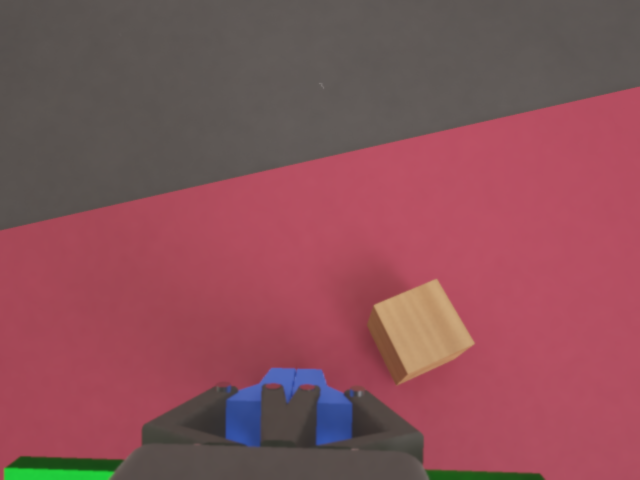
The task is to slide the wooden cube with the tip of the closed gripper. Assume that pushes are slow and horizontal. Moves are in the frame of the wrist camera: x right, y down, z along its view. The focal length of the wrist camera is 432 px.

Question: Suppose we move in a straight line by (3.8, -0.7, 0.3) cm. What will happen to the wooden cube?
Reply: It slides, and turns counterclockwise by about 40° (seen from above).

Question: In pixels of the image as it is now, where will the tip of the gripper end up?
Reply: (399, 369)

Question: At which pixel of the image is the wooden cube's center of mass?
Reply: (415, 333)

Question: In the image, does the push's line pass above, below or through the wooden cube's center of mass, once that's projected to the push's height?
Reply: Below it
